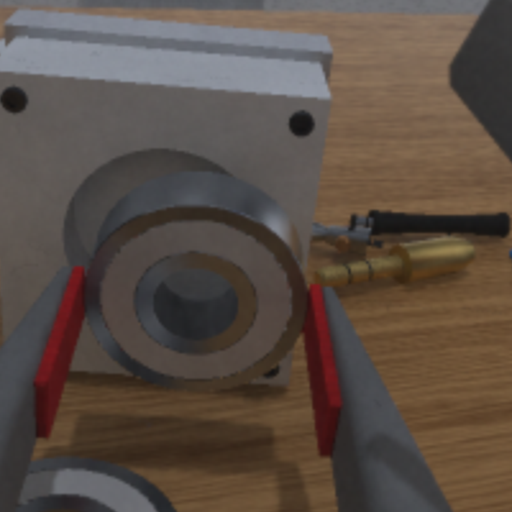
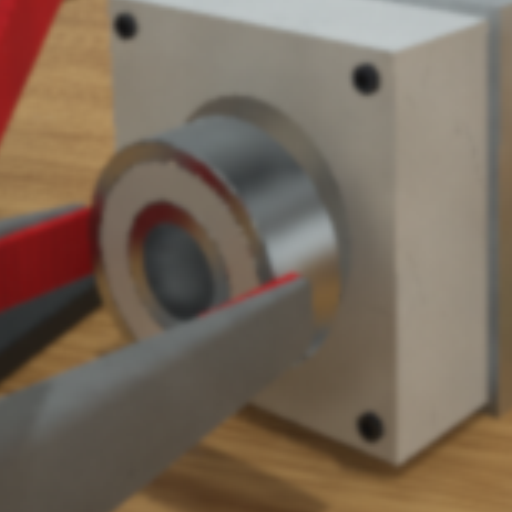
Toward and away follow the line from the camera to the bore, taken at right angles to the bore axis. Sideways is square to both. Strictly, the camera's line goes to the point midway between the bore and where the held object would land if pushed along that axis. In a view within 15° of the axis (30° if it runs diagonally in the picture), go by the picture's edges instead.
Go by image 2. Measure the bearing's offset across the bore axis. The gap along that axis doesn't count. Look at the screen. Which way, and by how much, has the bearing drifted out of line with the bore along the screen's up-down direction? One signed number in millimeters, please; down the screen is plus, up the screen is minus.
+3.0 mm
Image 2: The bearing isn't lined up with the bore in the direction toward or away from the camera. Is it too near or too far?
Too near
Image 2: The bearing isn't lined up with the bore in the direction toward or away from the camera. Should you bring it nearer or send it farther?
Farther
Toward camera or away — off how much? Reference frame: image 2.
7.6 mm toward the camera.
